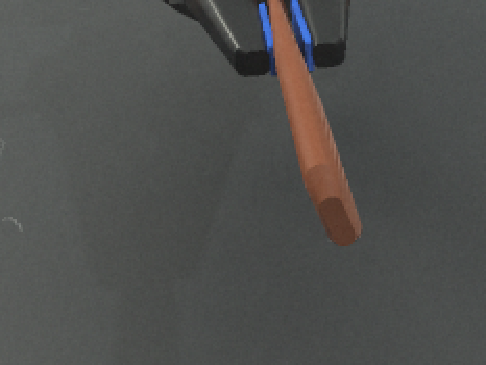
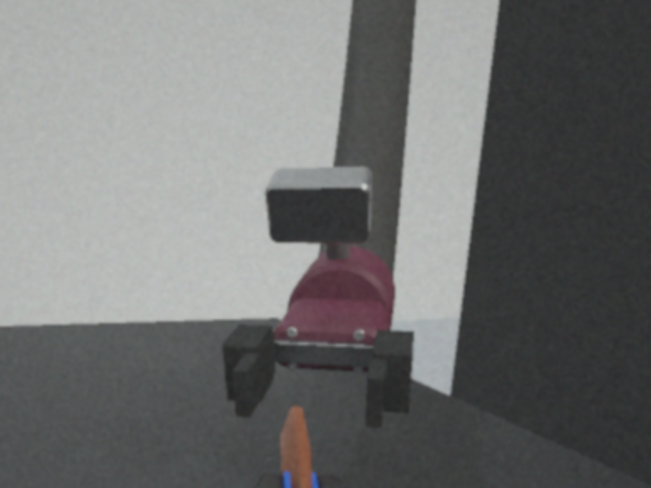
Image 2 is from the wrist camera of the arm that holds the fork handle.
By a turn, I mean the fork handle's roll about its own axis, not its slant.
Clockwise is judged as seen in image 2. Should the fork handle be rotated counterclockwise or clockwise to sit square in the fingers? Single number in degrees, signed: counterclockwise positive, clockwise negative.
17
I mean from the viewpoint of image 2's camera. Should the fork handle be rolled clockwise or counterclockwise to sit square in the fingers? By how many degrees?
counterclockwise, 17 degrees
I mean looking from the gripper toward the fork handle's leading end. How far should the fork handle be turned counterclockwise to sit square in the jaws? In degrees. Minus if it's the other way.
17
